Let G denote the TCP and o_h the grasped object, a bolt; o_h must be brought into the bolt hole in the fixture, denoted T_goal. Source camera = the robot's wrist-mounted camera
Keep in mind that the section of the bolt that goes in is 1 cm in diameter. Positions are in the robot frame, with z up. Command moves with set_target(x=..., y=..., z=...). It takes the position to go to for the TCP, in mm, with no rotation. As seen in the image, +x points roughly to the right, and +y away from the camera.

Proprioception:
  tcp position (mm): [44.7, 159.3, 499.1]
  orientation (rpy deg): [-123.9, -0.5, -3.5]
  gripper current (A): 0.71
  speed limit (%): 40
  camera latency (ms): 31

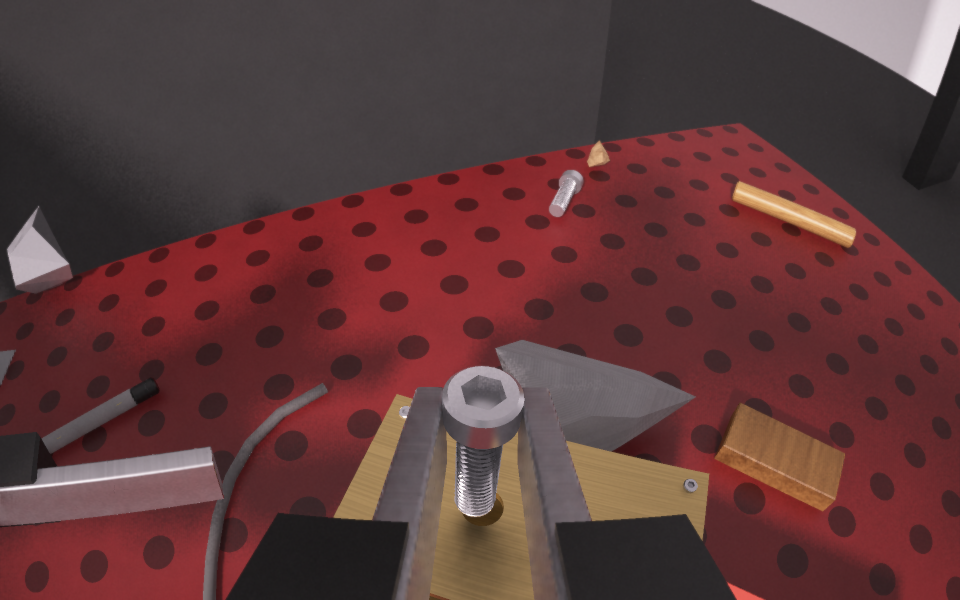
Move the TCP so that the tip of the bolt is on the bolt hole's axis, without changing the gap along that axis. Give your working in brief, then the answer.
Now at [44.7, 159.3, 499.1]
Move by [2.1, 2.1, 0.0]
x: 44.7 + 2.1 = 46.8
y: 159.3 + 2.1 = 161.4
z: 499.1 + 0.0 = 499.1
Answer: set_target(x=46.8, y=161.4, z=499.1)
